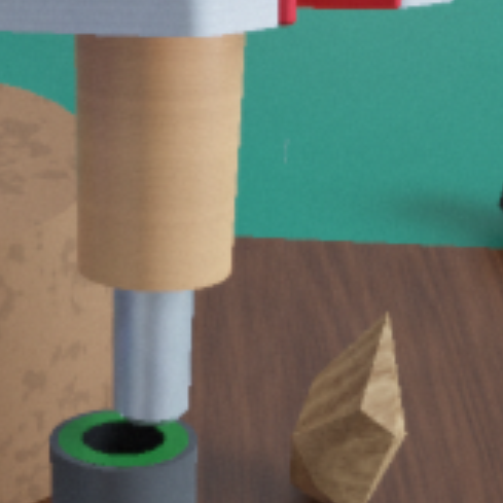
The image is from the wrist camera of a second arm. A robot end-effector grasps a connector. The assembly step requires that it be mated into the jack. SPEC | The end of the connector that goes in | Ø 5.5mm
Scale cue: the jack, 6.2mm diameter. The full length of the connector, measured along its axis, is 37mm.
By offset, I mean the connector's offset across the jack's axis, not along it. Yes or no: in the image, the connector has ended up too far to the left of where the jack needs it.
No
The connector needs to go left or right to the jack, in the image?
Left
